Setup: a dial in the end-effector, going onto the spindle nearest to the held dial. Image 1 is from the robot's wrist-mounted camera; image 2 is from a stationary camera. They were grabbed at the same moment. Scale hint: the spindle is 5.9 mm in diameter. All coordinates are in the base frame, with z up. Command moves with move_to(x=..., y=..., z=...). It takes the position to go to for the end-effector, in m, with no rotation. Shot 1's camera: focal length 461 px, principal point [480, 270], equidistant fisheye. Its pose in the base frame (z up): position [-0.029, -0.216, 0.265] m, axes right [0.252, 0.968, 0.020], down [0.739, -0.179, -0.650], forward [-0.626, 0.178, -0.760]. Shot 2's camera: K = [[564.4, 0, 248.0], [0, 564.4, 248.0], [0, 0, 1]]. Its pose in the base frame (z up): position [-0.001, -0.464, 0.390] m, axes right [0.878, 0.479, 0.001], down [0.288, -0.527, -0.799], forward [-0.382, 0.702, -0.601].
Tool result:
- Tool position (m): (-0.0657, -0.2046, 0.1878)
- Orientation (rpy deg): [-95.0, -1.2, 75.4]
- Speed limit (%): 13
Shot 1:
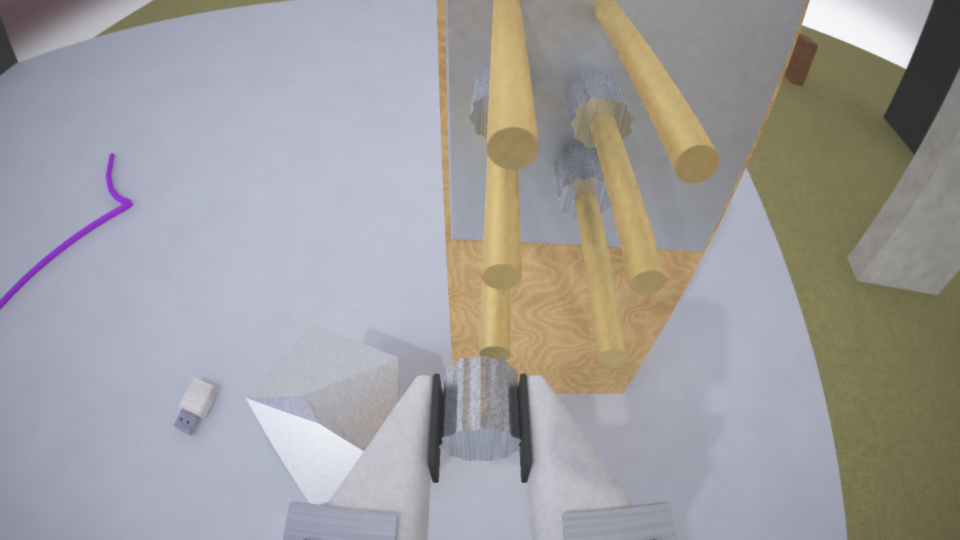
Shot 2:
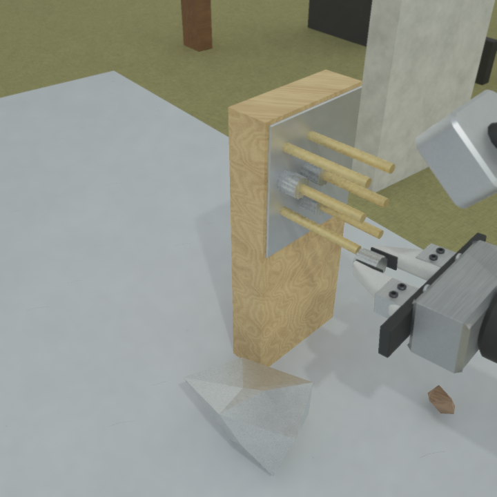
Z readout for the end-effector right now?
0.1878 m
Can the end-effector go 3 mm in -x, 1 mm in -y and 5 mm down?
move_to(x=-0.0687, y=-0.2056, z=0.1828)
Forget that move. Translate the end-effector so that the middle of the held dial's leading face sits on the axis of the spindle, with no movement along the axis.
move_to(x=-0.0650, y=-0.2022, z=0.1914)
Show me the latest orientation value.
[-95.0, -1.2, 75.4]
